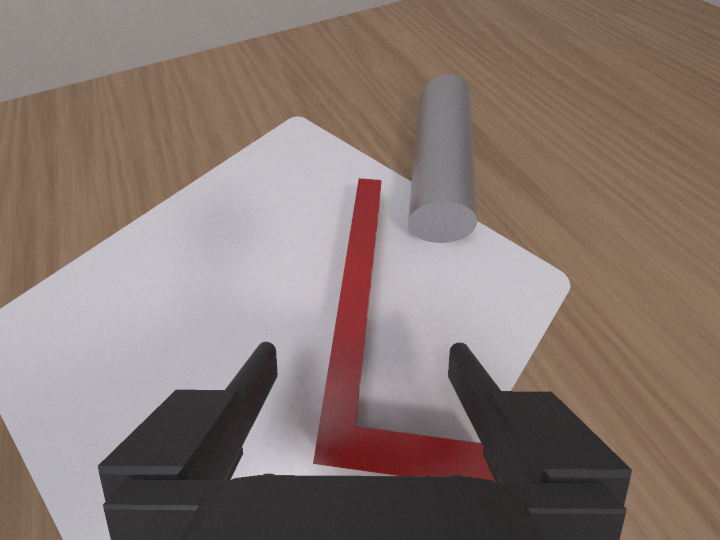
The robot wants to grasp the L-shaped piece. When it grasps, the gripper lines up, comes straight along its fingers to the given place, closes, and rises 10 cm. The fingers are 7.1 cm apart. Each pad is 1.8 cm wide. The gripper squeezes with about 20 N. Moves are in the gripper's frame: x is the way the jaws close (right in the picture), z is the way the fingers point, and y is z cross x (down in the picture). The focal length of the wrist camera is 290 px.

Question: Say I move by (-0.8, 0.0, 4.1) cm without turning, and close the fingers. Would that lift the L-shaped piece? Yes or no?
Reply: Yes

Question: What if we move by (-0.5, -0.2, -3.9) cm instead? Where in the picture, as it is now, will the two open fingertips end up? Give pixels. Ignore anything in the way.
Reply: (221, 424) and (471, 426)

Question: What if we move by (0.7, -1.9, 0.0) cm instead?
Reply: (292, 317) and (469, 318)

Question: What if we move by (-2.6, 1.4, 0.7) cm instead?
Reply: (225, 381) and (382, 382)

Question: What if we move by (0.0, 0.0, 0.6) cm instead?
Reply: (281, 354) and (444, 355)

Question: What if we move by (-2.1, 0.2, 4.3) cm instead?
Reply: (262, 323) and (387, 324)
